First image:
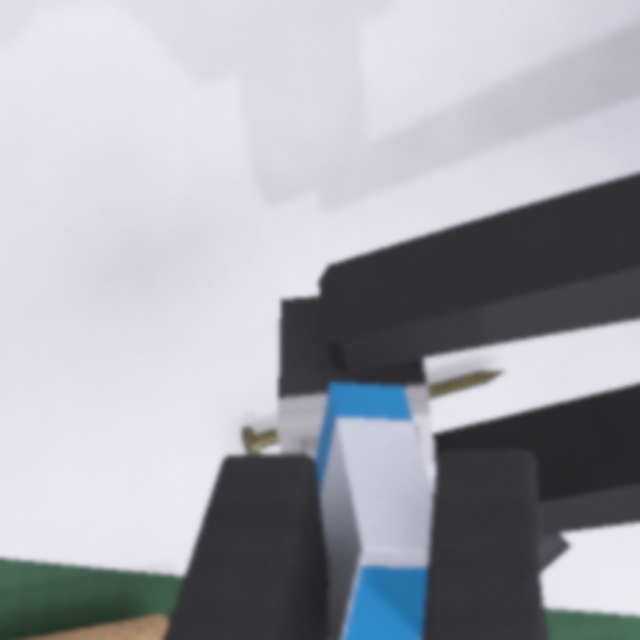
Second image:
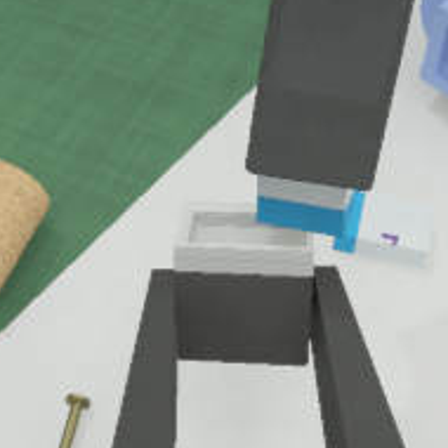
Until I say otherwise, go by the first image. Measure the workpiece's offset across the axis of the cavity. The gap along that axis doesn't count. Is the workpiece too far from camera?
No
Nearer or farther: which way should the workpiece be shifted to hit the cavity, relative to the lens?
Farther
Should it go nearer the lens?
No
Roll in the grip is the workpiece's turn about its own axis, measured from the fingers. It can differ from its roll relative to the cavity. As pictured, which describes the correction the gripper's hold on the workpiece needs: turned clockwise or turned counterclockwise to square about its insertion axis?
It needs to be turned counterclockwise.
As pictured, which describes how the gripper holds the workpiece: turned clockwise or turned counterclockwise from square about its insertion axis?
It's held turned clockwise from square.
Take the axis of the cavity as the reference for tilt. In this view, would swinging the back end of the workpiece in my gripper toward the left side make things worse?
No
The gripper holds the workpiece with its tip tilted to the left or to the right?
The tip is tilted to the left.
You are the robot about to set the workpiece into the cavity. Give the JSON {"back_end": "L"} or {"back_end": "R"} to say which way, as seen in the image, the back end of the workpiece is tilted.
{"back_end": "R"}
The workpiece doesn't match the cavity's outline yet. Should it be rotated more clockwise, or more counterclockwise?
It should be rotated more counterclockwise.
